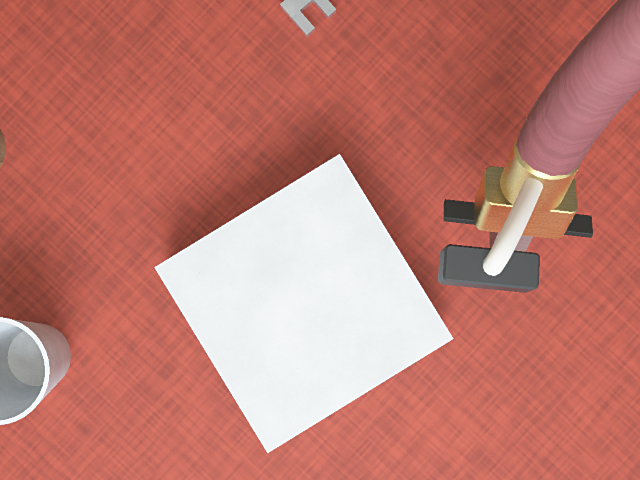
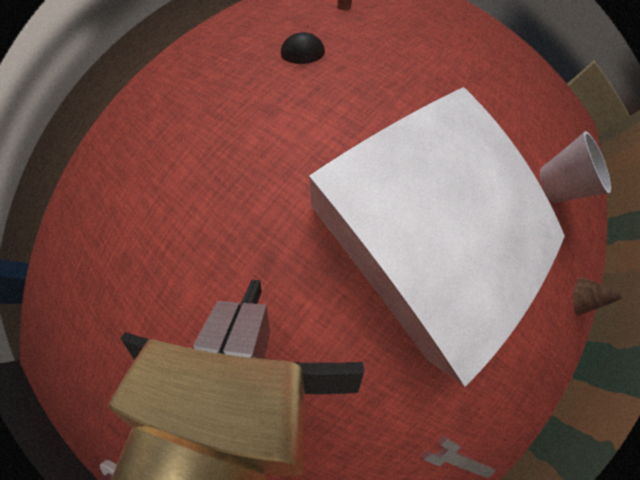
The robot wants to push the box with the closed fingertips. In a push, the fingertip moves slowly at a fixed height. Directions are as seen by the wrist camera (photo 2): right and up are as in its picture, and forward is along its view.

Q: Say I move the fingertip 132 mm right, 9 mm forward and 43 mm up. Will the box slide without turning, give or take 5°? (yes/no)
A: yes

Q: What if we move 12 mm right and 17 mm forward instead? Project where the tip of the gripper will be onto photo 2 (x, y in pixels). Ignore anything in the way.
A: (278, 281)

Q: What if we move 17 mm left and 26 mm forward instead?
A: (245, 278)

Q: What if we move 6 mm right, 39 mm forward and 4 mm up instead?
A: (275, 271)
